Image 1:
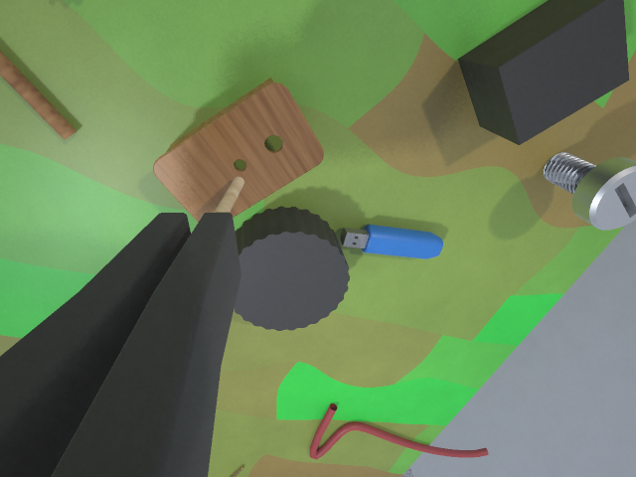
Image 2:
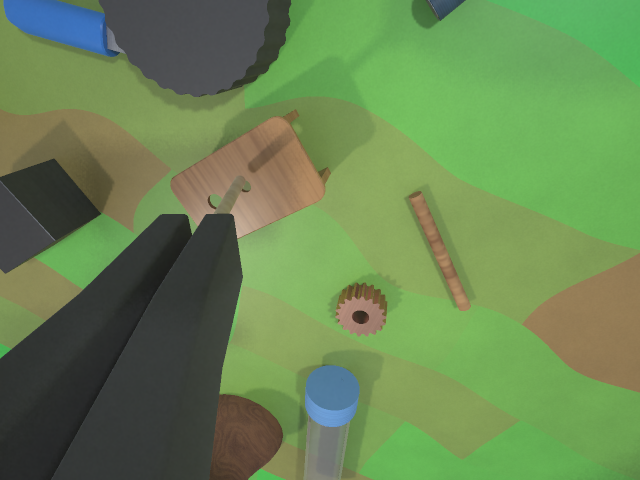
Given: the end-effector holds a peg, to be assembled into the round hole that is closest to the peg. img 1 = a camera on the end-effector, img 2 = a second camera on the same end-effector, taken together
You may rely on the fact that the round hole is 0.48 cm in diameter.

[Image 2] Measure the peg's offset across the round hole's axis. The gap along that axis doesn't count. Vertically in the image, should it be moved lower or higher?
Lower

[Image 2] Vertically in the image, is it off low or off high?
High

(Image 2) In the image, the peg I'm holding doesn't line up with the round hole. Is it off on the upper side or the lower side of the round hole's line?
upper

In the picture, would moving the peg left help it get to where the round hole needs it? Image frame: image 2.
Yes

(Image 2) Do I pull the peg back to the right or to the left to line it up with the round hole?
left

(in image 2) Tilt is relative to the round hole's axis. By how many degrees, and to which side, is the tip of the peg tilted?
10° to the left
